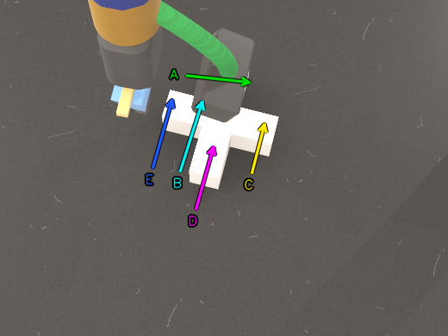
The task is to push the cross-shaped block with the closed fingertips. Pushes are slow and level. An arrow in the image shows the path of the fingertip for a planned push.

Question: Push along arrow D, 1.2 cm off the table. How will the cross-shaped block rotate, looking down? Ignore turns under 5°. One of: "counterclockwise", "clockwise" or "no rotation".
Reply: no rotation
